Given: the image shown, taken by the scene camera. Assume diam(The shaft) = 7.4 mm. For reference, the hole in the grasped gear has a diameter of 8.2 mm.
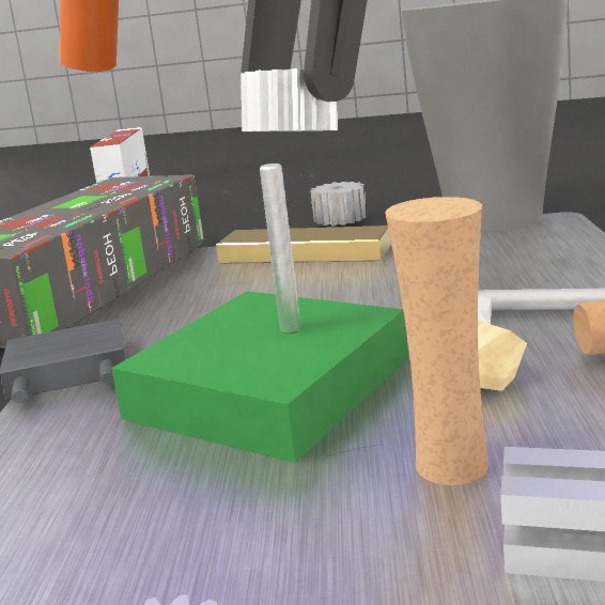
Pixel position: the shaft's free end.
(270, 165)
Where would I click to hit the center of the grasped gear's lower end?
(290, 130)
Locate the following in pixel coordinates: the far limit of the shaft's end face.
(270, 163)
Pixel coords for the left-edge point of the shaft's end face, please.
(261, 166)
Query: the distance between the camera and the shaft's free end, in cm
27.1 cm
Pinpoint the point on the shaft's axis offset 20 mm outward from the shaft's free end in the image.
(262, 105)
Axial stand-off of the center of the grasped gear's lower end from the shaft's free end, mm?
8.8 mm
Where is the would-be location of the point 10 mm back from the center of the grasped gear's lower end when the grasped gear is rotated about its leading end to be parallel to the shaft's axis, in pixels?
(286, 101)
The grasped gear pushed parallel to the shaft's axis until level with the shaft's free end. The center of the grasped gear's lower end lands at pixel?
(292, 155)
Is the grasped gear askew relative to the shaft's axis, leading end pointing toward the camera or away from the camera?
Toward
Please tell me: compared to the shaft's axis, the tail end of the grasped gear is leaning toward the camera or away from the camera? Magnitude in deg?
9 degrees away
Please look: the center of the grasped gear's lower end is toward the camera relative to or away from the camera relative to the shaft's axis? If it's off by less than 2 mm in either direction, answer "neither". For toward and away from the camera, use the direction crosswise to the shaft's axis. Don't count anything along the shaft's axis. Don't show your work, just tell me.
Away
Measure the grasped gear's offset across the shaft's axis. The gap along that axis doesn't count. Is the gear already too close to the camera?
No
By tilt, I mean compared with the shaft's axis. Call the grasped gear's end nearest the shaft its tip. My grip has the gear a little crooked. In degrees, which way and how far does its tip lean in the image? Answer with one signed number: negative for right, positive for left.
6°
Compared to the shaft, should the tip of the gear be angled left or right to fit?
Right.
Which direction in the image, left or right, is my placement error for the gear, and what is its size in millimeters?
Right, 8.0 mm
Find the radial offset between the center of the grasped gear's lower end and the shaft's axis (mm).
15.1
